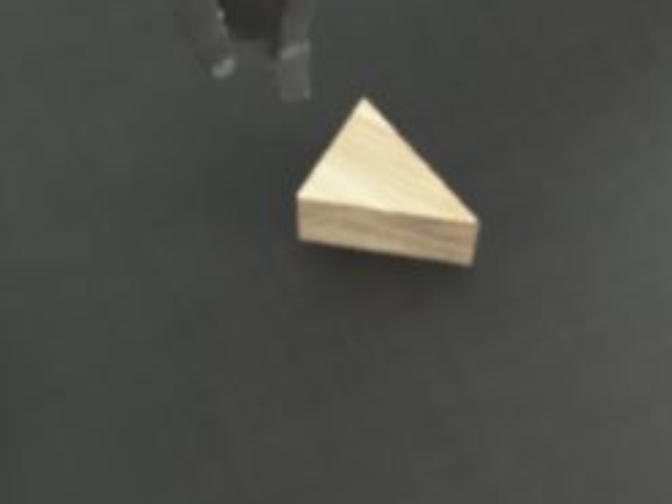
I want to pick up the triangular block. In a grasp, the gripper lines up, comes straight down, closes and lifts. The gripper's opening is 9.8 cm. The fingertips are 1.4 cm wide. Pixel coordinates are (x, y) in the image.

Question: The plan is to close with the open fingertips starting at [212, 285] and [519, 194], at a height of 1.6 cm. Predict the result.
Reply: It's held firmly, and lifts cleanly.
